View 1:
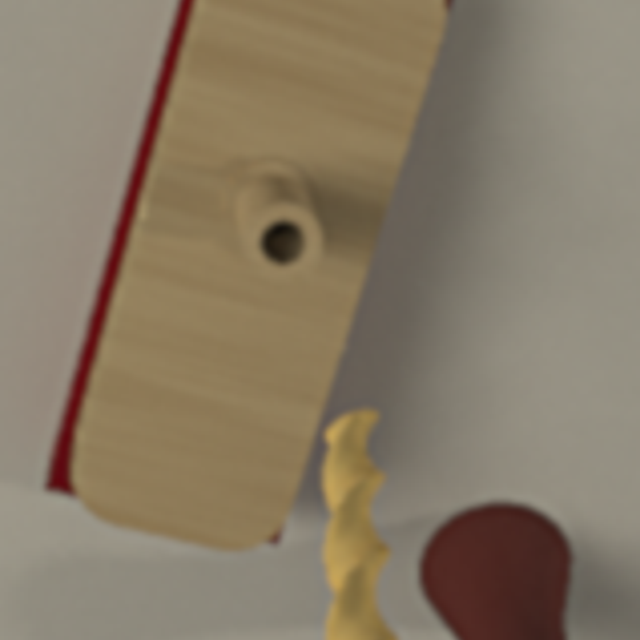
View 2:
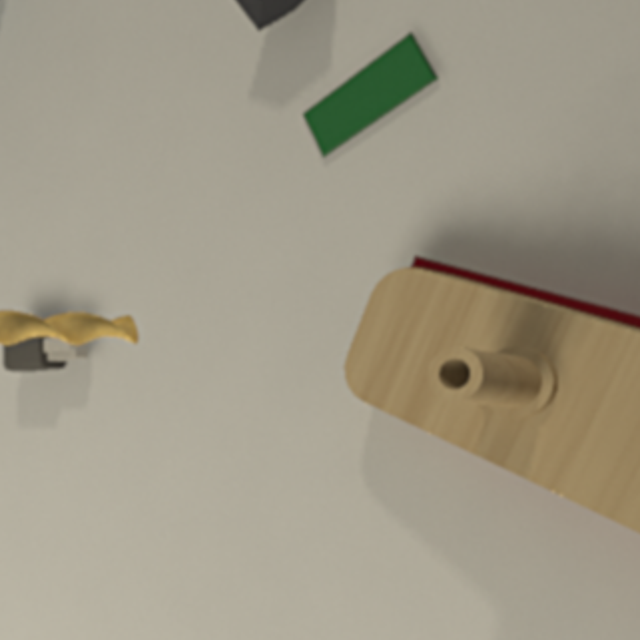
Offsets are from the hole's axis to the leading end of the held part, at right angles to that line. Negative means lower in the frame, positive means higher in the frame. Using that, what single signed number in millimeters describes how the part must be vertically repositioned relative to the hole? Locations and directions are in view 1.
-2 mm
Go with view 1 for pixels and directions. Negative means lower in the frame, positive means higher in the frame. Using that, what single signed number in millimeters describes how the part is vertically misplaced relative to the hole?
+2 mm
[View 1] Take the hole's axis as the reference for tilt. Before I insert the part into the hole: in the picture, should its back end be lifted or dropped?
Lifted
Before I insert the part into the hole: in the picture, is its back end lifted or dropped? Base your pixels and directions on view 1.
Dropped
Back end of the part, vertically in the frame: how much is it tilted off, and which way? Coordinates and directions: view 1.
4°, down
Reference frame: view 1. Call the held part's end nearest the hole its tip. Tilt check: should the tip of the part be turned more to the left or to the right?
left
